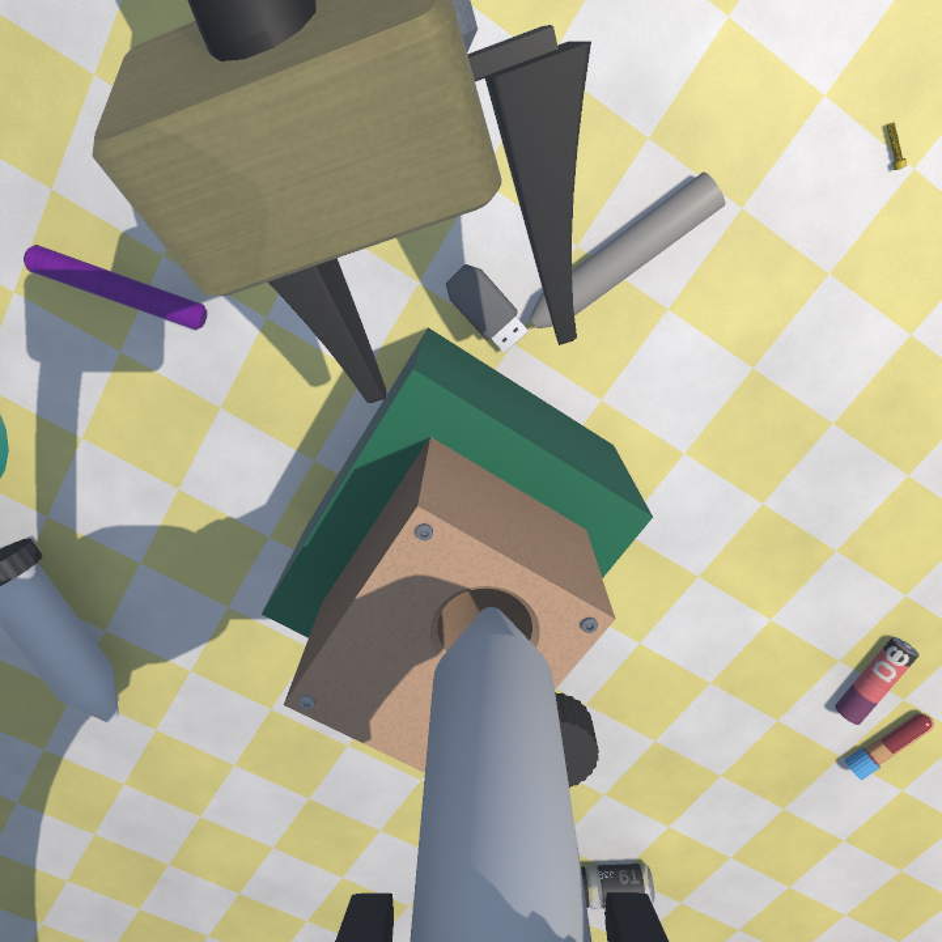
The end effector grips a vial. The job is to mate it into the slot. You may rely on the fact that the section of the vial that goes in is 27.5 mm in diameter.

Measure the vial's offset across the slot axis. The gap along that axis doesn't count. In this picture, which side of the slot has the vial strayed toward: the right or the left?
It has strayed toward the right.

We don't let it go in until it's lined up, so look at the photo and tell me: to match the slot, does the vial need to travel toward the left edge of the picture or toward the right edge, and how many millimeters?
Toward the left edge, 1.8 mm

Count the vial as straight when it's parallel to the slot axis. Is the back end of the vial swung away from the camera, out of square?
Yes

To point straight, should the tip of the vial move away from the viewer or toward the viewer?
away

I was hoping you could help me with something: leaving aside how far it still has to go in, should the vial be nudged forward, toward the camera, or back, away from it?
back

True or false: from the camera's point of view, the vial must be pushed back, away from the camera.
True
